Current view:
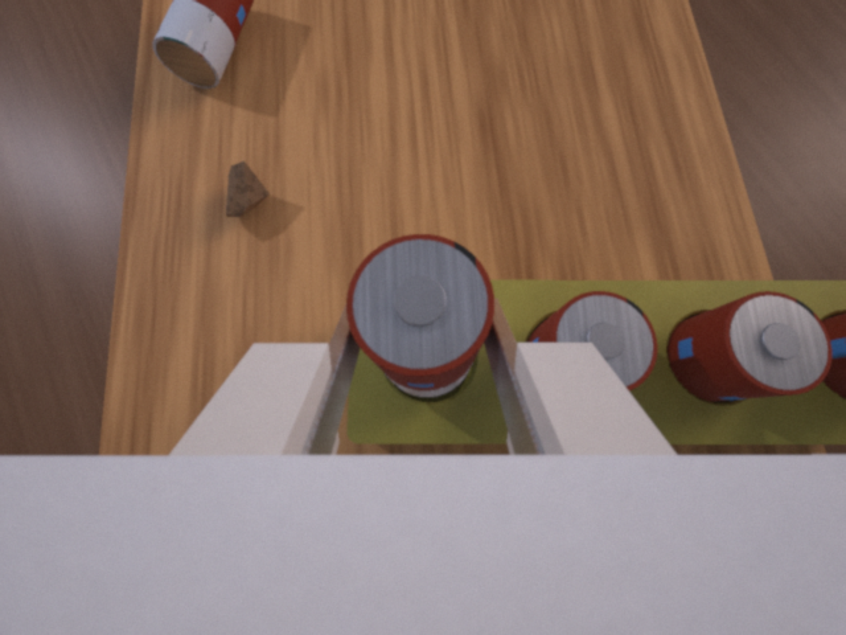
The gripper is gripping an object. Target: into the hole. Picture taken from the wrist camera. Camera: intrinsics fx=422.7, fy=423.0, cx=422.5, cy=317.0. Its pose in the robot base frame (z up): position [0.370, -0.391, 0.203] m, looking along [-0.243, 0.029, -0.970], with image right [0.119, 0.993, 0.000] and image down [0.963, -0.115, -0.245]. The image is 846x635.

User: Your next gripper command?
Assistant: Shift the object 1.0 mm right. Then guide it straight in.

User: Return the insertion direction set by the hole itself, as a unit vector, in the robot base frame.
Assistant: [0.00, 0.00, -1.00]

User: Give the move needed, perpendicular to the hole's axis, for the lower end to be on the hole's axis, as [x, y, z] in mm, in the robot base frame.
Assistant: [0.7, 0.9, 0.0]

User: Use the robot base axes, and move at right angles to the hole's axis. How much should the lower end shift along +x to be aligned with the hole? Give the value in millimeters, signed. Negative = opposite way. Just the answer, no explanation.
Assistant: 0.7
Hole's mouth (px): x=429, y=355
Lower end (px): x=427, y=350
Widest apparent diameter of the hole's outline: 91 px
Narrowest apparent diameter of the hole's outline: 90 px
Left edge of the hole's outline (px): x=383, y=355
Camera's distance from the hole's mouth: 16.1 cm
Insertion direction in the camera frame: [0.00, 0.25, 0.97]

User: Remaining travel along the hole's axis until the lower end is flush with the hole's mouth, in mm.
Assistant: Hard to tell when looking along the axis: roughly 0 to 15 mm. A side view would settle it.
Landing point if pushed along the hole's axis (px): x=426, y=354
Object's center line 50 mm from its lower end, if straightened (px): x=428, y=316
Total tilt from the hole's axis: 2°
